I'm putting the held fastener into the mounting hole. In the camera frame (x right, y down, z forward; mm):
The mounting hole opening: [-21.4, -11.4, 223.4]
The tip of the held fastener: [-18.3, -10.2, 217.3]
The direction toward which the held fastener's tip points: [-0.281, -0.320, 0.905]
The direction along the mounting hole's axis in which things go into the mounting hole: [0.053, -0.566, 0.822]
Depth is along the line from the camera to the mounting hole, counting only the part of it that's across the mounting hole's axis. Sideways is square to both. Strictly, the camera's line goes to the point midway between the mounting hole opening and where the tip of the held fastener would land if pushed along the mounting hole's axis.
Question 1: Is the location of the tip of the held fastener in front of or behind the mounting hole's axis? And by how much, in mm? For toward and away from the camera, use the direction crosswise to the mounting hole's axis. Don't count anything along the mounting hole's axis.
In front, 3.2 mm

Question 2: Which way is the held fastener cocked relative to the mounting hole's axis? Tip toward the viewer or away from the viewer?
Away

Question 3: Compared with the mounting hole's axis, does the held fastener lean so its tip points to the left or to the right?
Left

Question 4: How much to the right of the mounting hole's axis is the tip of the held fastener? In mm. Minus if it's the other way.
2.6
